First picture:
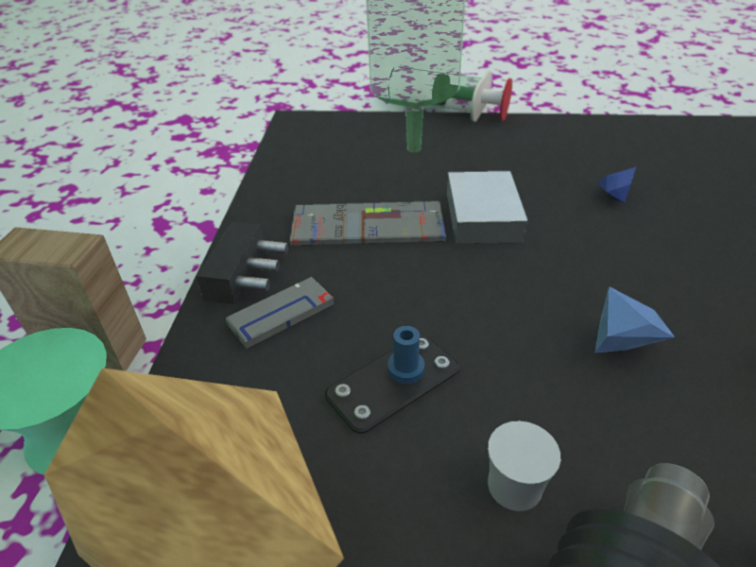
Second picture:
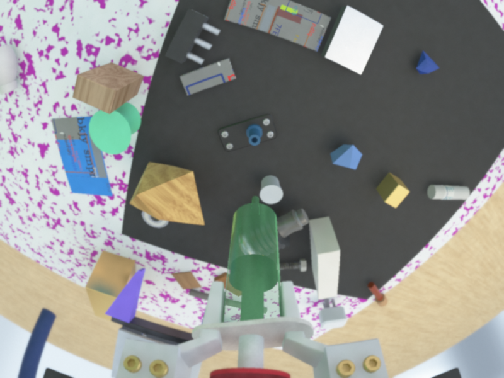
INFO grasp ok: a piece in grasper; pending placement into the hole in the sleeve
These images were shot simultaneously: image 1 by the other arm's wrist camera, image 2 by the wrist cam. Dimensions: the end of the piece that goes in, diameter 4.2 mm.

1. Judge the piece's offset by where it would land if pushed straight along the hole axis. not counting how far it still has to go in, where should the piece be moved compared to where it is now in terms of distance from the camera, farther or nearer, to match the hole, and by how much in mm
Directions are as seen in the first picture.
farther, 2 mm
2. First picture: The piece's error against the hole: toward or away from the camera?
Toward
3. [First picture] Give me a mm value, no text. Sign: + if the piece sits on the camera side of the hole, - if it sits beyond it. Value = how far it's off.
2
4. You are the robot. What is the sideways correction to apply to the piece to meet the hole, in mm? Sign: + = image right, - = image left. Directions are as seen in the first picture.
-1 mm
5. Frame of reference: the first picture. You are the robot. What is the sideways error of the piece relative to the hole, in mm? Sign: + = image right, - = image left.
+1 mm
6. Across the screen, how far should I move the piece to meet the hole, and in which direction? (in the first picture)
1 mm to the left
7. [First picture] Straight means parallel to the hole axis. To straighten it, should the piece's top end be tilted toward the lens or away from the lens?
Away from the lens, 2 degrees.
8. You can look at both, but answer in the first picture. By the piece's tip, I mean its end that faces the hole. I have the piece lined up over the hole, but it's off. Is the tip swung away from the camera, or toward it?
Away from the camera.
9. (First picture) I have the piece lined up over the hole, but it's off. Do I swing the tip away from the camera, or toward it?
Toward the camera.
